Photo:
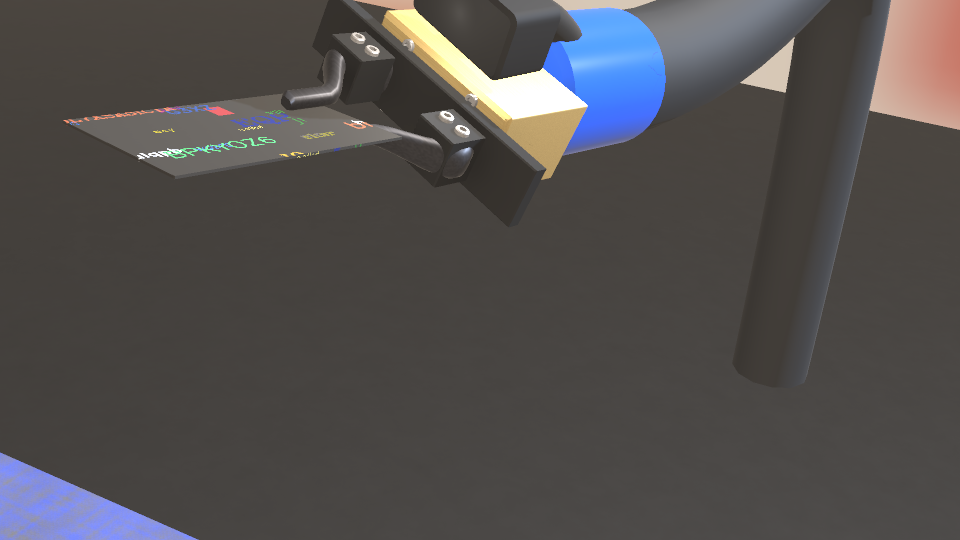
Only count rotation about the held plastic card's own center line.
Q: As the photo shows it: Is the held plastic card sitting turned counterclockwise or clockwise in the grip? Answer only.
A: counterclockwise
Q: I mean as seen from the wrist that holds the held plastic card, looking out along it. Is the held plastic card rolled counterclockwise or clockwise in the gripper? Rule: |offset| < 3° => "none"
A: clockwise
